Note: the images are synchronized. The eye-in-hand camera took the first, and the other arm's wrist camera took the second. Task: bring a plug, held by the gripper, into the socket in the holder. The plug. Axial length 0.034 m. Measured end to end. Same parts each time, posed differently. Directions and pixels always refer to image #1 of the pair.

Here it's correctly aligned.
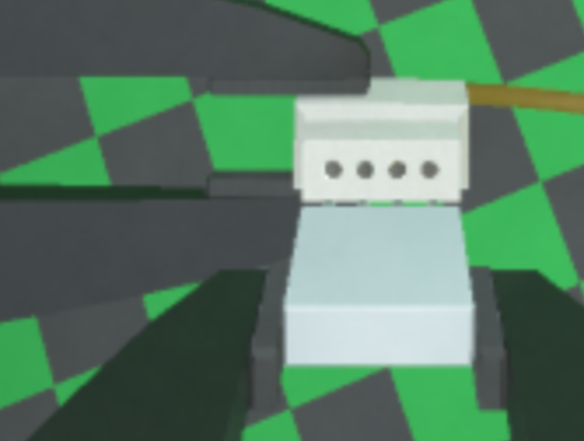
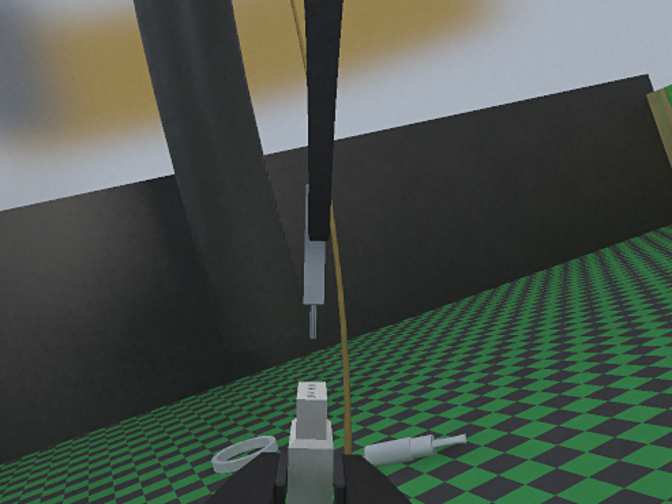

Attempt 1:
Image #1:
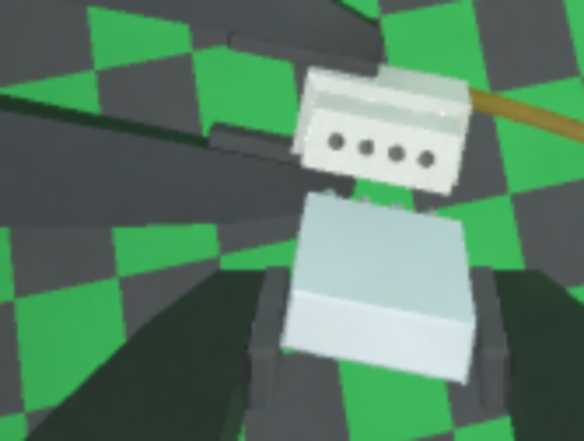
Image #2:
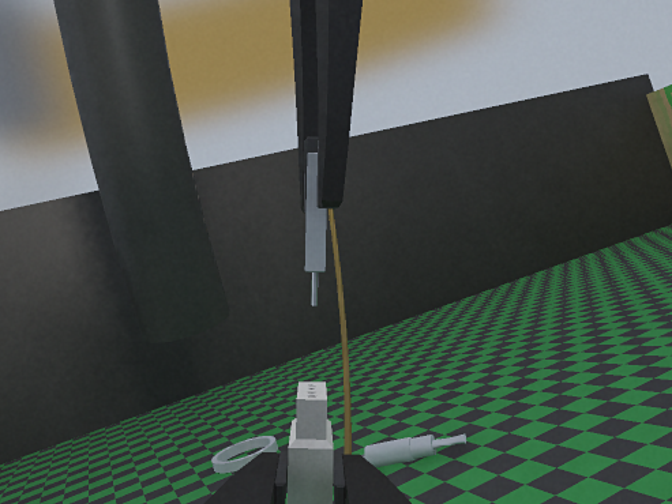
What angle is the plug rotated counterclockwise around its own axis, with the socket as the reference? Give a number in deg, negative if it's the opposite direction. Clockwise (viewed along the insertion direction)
0
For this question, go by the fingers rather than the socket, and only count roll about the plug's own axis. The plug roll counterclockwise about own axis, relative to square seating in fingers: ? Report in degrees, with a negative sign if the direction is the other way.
-11
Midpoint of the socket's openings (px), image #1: [381, 151]

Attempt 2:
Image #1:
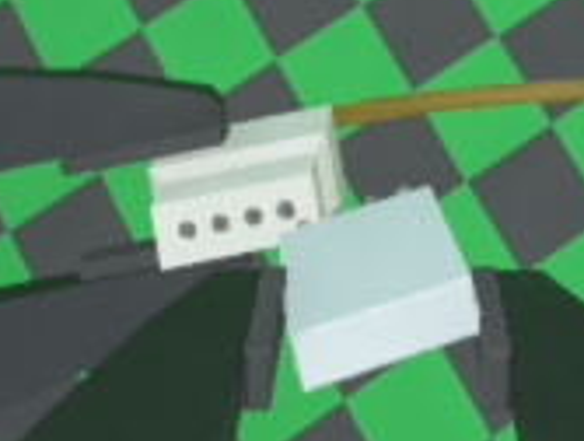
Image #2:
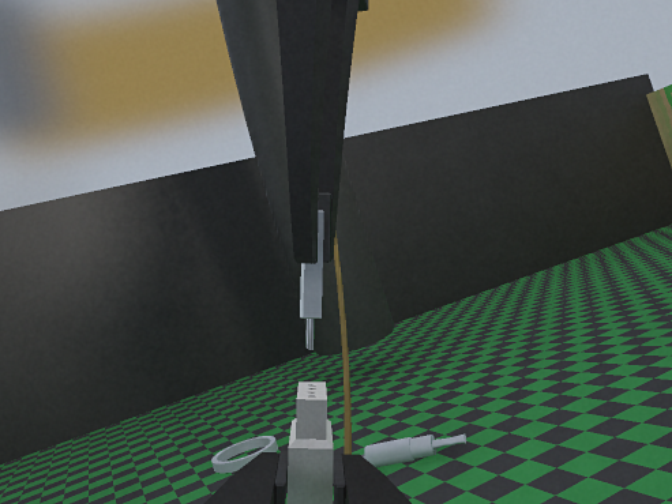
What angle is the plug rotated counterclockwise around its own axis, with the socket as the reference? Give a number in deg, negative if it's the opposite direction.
4
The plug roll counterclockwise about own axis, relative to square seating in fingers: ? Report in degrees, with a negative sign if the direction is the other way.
16
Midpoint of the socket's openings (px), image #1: [236, 221]

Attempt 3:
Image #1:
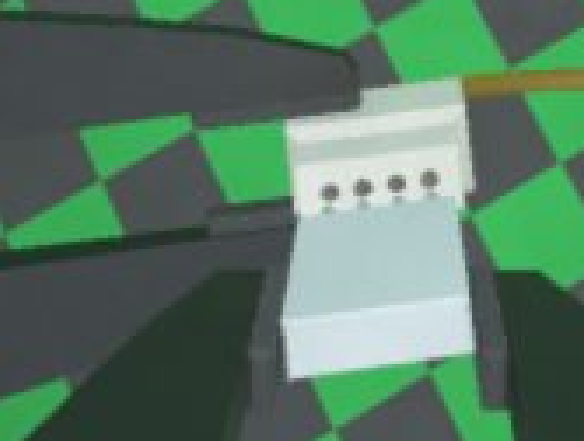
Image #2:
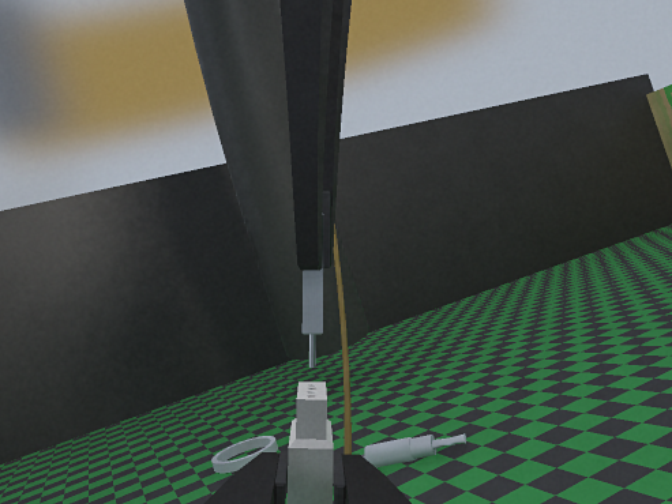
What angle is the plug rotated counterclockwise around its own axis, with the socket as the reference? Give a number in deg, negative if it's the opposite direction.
0
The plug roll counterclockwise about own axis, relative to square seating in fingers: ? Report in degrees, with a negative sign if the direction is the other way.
8
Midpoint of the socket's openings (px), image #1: [379, 186]

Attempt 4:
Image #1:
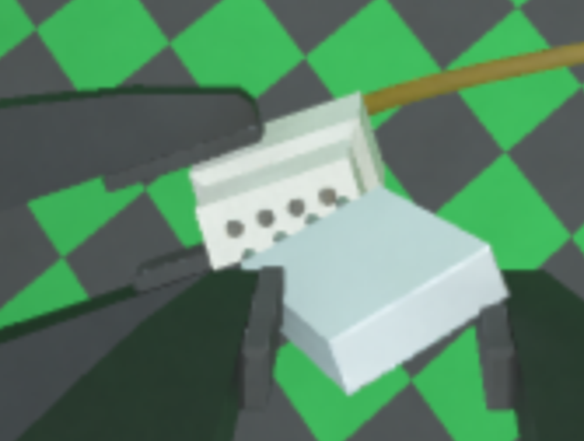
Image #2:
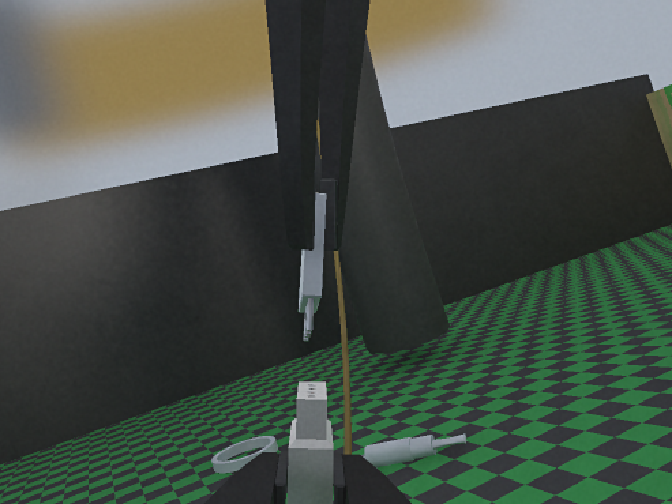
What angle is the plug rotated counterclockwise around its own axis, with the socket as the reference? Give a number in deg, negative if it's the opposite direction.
4
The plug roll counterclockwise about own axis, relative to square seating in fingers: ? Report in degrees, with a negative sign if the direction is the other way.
24
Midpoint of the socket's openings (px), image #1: [280, 213]

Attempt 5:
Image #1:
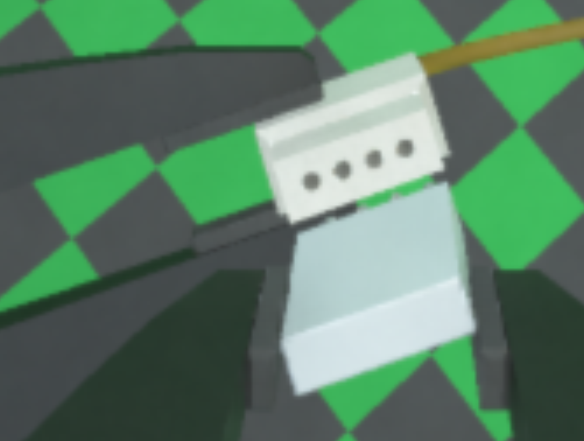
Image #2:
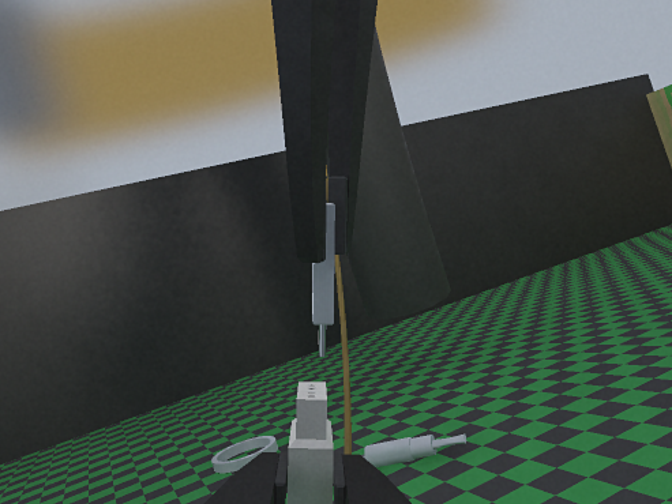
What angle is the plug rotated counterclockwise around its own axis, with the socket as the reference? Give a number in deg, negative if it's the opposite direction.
1
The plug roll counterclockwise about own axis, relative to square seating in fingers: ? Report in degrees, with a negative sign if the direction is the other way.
19
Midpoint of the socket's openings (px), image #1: [358, 165]
